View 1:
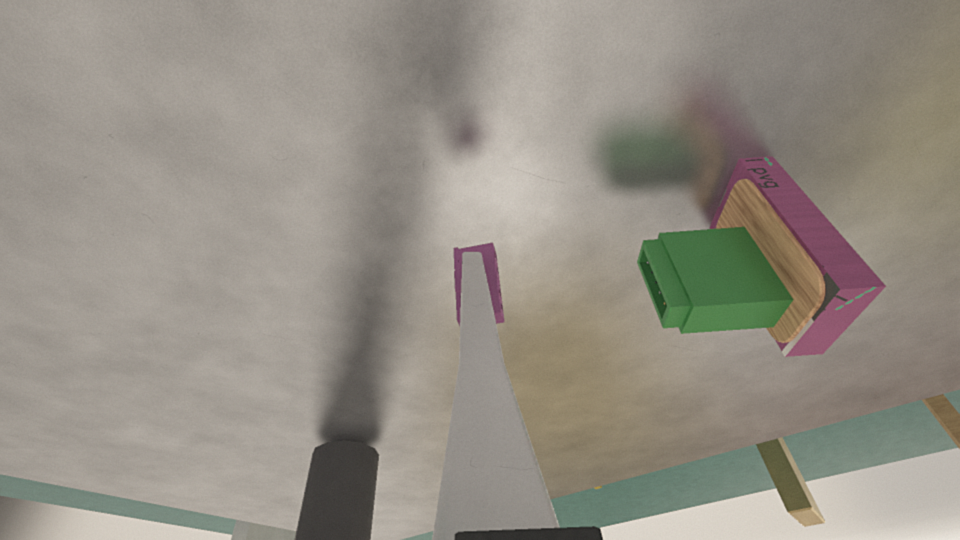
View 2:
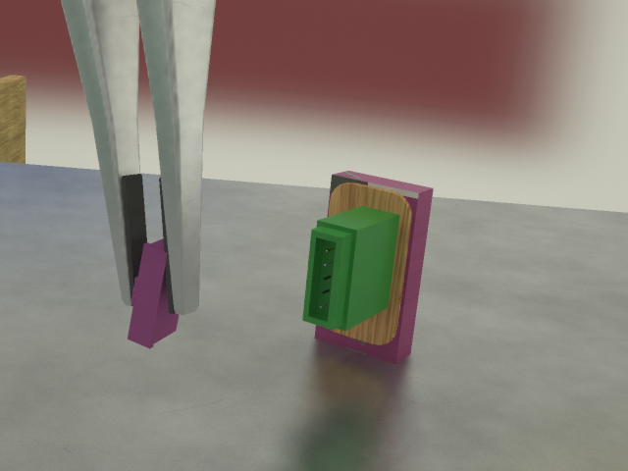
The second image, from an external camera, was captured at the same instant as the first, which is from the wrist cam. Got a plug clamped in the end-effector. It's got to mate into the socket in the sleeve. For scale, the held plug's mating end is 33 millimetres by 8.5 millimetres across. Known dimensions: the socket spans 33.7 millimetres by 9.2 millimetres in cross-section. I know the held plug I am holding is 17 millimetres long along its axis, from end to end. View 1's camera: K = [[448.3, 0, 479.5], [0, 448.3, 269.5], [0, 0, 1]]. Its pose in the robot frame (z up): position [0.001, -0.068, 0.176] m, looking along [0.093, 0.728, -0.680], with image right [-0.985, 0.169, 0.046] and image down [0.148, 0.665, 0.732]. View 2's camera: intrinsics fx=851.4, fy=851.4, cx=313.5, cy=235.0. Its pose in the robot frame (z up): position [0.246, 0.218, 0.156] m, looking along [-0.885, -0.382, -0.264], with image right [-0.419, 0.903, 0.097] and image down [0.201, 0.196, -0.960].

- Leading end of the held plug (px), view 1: (498, 280)
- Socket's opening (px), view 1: (652, 282)
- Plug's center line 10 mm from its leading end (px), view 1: (474, 285)
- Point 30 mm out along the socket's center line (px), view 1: (584, 287)
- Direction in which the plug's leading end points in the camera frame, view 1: [0.98, -0.18, -0.13]
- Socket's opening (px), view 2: (321, 280)
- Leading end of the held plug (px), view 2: (174, 283)
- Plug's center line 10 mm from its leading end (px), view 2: (158, 291)
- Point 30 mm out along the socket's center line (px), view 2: (280, 298)
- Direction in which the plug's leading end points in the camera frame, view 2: [0.38, -0.21, 0.90]
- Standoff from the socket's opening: 68.4 mm
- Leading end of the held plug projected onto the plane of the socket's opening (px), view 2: (283, 245)
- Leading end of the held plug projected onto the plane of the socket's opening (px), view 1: (670, 268)
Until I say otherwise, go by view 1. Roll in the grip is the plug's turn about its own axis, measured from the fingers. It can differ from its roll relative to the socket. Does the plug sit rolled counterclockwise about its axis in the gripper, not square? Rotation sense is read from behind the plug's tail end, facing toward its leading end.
No
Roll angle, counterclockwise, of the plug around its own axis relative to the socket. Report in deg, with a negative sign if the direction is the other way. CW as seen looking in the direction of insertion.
-8
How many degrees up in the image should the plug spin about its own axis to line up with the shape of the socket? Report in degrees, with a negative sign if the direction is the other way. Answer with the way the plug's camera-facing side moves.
8
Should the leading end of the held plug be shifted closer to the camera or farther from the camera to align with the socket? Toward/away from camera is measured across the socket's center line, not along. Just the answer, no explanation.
Farther
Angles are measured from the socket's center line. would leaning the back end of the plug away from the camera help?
no
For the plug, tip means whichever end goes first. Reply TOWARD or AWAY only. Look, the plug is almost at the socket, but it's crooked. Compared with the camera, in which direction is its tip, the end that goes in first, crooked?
TOWARD
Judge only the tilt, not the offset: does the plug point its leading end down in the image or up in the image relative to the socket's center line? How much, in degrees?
6° up
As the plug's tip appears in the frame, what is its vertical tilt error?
Tip tilted up
